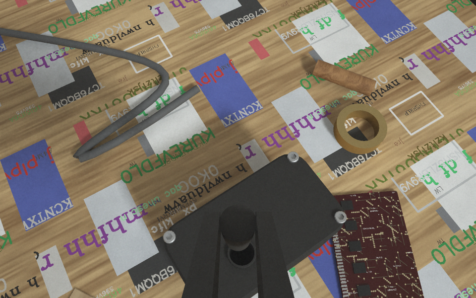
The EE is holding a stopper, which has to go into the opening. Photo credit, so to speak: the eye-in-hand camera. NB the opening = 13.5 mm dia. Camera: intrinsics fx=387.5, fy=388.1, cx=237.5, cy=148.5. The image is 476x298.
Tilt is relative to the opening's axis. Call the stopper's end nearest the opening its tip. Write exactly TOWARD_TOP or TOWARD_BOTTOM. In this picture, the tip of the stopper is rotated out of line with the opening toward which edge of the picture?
TOWARD_TOP

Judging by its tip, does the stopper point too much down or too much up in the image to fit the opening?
up

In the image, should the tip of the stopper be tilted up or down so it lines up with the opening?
down

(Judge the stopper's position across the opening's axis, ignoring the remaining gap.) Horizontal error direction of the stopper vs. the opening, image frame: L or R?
L
